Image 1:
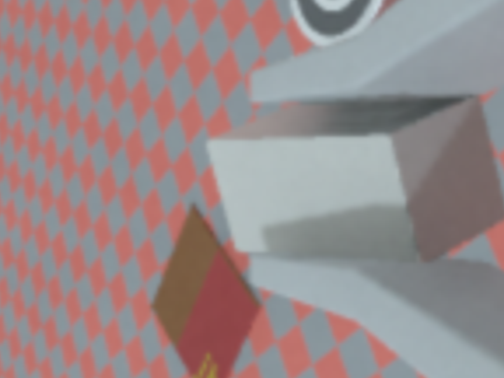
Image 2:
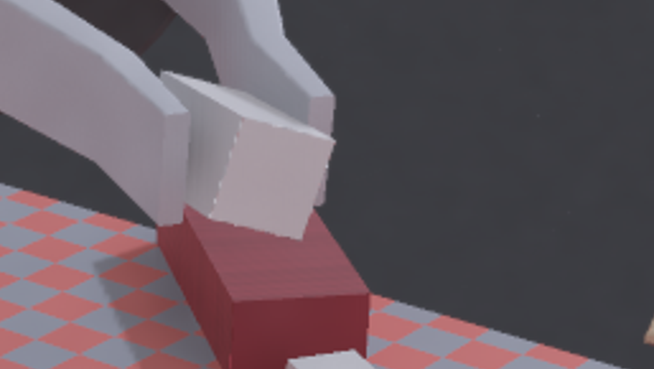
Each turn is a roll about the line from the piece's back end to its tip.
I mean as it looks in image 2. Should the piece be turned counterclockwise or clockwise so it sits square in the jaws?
counterclockwise
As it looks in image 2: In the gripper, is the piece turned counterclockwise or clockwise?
clockwise
